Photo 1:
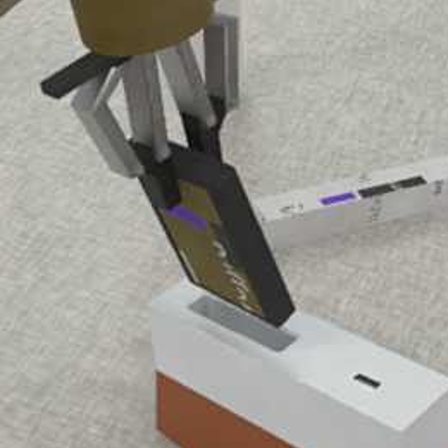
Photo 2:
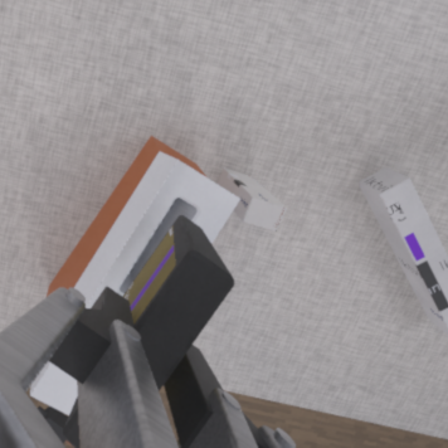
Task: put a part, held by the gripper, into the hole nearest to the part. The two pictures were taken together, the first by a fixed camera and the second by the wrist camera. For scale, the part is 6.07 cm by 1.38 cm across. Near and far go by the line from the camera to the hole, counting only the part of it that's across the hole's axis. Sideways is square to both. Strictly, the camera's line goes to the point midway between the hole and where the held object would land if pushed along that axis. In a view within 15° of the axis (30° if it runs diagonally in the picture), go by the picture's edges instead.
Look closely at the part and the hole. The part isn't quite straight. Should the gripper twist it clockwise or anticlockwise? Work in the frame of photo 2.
anticlockwise
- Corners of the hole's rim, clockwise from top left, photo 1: x=184, y=305, x=204, y=291, x=298, y=336, x=279, y=351
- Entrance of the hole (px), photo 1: x=240, y=320
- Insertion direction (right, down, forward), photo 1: [0.16, 0.88, 0.46]
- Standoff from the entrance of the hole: 18.6 mm
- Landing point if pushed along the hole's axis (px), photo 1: x=245, y=327
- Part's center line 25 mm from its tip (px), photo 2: x=155, y=284
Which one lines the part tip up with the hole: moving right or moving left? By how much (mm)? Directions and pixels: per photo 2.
6.1 mm right
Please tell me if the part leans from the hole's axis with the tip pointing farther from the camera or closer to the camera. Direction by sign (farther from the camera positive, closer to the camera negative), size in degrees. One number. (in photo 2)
16
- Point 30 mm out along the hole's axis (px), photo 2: x=173, y=273
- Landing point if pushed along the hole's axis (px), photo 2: x=149, y=257
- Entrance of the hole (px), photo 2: x=158, y=250
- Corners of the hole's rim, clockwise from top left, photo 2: x=177, y=196, x=199, y=210, x=140, y=303, x=118, y=291
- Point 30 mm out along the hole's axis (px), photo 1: x=234, y=270
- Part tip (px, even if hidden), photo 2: x=157, y=271
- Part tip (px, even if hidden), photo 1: x=241, y=296
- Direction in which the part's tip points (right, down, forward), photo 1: [0.38, 0.71, 0.59]
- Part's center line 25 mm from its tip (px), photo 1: x=225, y=262
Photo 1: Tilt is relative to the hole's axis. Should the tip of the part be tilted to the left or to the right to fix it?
The tip should be tilted to the left.
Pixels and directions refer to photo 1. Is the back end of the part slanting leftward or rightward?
It slants leftward.
